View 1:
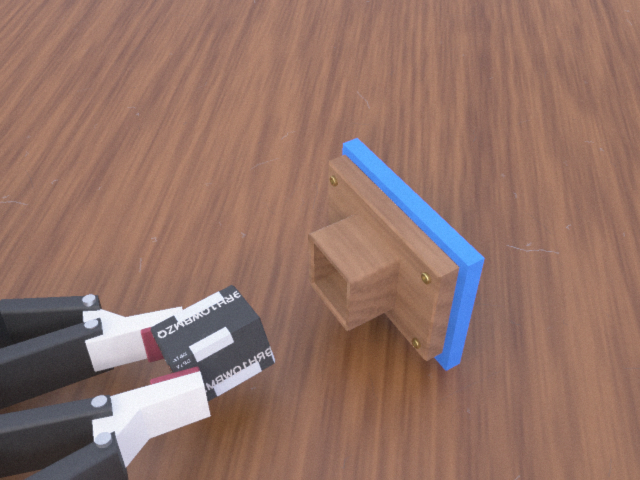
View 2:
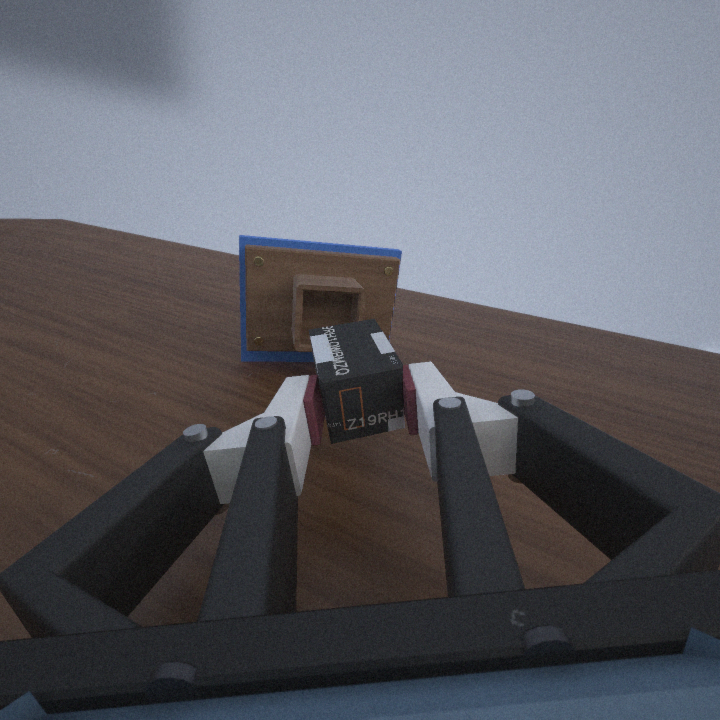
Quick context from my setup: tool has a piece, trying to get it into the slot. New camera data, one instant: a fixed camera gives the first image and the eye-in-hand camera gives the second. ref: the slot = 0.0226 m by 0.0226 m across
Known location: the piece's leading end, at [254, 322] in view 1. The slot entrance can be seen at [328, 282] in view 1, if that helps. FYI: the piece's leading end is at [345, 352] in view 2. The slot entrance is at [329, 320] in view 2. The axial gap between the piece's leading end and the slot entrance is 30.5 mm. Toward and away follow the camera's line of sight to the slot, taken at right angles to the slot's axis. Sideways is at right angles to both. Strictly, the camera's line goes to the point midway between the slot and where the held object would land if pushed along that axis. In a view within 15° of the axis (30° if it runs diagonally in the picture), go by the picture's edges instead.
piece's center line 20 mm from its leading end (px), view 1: [202, 351]
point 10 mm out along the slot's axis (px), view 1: [304, 293]
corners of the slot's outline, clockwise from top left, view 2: [303, 291], [359, 294], [353, 346], [300, 345]
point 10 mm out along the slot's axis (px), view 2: [333, 328]
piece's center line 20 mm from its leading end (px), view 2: [357, 383]
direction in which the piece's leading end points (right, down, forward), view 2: [-0.23, -0.49, 0.84]
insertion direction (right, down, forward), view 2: [-0.23, -0.40, 0.89]
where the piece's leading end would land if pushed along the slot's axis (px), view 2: [332, 324]
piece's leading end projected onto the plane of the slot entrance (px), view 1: [329, 287]

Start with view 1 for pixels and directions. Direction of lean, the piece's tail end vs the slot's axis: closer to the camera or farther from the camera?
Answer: farther

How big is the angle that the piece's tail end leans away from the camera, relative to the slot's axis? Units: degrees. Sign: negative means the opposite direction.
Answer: +4

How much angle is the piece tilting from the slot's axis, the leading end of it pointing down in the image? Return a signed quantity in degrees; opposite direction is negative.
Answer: -4

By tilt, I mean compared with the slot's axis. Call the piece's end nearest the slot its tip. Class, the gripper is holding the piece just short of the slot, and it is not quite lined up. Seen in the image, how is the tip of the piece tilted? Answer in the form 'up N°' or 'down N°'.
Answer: up 4°

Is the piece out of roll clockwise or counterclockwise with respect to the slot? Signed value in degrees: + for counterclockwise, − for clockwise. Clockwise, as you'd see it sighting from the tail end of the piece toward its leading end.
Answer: +12

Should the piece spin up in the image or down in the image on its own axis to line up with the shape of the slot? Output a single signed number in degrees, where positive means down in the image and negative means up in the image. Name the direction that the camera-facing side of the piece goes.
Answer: +12

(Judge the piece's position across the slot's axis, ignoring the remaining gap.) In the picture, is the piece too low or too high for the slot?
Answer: It's too low in the picture.

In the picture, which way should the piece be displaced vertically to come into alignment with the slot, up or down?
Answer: Up
